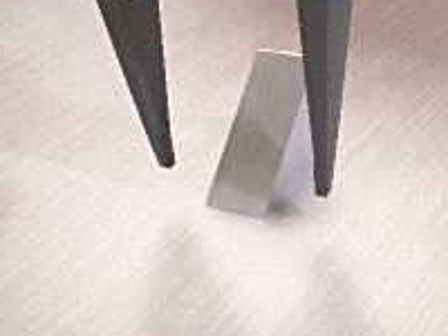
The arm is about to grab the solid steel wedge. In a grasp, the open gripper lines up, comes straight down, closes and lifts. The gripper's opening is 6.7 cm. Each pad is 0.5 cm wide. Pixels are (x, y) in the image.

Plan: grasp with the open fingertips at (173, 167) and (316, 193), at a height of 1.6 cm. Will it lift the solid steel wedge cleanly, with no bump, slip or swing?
No.
